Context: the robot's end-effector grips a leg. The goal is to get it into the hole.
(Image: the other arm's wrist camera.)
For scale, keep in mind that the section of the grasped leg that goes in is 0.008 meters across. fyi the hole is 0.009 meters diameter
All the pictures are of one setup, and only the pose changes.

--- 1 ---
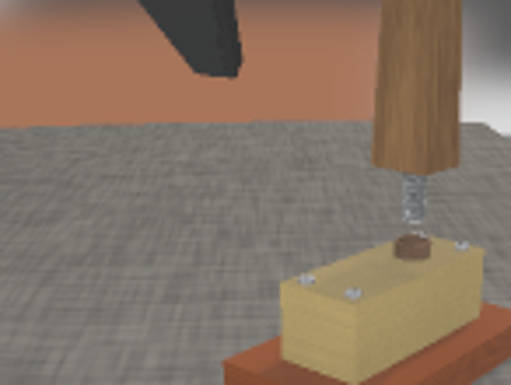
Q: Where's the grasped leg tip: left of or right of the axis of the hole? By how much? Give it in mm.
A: 0.0 mm

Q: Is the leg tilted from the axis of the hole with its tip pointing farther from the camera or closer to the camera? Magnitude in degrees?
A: 0°

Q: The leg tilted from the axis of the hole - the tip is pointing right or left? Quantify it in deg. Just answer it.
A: 0°

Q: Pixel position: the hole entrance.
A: (412,239)

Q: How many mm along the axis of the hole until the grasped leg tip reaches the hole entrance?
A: 7.0 mm

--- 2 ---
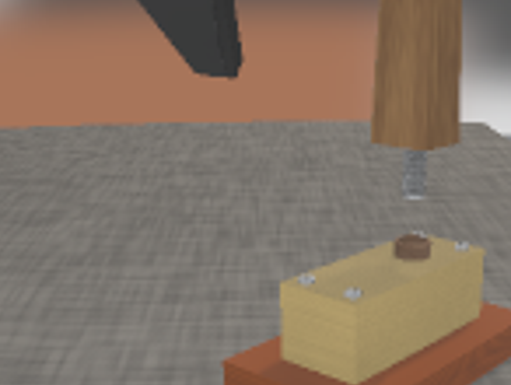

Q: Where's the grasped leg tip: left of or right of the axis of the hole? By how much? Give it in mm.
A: left, 0.3 mm

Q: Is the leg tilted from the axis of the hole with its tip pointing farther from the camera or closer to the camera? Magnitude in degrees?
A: 0°

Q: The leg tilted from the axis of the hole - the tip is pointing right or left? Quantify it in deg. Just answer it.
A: 0°

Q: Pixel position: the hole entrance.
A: (412,239)

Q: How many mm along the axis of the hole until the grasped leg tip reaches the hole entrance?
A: 14.5 mm

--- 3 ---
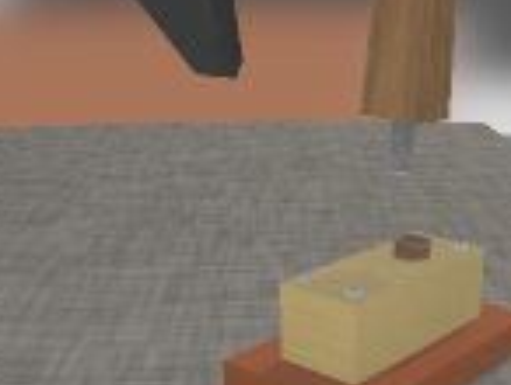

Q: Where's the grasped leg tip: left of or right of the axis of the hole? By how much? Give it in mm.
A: left, 5.0 mm

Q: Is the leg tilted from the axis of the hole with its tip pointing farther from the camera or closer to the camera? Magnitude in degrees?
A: closer, 1°

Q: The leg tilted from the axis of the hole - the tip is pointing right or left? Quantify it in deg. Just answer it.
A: left, 3°

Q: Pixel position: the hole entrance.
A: (412,239)

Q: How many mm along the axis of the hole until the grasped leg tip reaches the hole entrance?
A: 22.4 mm

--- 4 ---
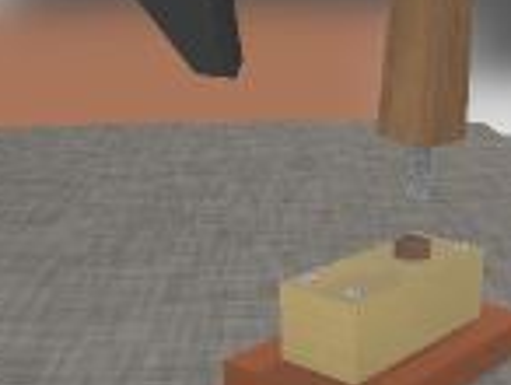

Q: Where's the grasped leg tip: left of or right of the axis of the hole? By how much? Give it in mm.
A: right, 0.7 mm

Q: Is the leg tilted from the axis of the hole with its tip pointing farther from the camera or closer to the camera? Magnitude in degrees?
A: farther, 2°

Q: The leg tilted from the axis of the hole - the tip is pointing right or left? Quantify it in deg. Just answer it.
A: left, 2°

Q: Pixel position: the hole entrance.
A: (412,239)

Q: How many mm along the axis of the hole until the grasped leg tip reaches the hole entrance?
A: 17.0 mm
